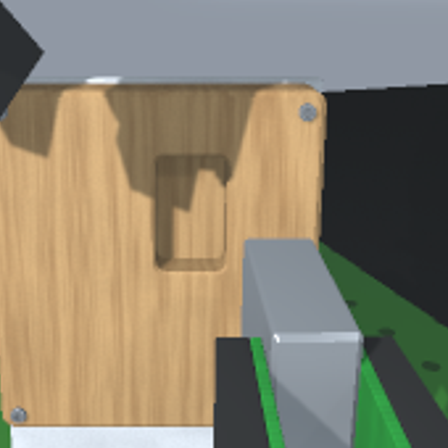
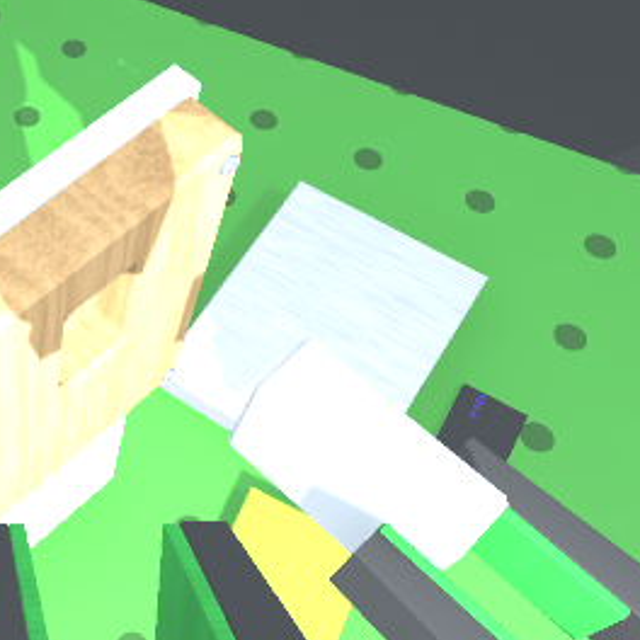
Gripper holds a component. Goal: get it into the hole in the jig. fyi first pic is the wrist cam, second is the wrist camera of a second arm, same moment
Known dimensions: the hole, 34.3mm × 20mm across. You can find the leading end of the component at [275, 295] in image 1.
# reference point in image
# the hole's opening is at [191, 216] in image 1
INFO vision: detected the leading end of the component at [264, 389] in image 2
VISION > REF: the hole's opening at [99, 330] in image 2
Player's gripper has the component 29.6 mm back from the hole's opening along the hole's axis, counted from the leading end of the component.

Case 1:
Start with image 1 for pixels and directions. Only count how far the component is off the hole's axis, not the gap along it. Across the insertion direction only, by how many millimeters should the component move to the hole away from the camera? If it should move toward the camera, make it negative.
-13 mm

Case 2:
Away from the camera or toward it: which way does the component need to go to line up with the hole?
toward

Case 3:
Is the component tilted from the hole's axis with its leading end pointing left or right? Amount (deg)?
left, 1.3°

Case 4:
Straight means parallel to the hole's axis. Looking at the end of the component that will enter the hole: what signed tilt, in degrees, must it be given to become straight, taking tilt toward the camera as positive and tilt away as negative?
-1.6°

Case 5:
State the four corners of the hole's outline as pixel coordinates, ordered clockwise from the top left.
[155, 157], [228, 157], [225, 272], [155, 272]

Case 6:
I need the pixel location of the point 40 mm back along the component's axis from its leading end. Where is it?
[307, 391]

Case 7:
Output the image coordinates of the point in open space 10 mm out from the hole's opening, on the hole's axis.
[191, 228]

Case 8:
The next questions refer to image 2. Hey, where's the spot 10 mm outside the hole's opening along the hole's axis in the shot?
[133, 362]

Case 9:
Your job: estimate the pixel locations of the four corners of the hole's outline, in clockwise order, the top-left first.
[67, 318], [141, 260], [126, 340], [60, 393]

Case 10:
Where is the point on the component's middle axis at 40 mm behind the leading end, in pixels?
[427, 530]

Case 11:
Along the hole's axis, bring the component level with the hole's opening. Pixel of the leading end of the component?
[161, 298]

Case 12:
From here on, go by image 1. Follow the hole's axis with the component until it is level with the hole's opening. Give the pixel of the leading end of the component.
[262, 249]

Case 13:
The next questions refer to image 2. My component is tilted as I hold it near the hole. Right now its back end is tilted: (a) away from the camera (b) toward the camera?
a

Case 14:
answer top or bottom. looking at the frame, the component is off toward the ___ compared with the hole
top

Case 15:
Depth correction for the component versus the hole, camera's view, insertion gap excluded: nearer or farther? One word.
nearer

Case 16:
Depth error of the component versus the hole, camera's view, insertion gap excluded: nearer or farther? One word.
farther
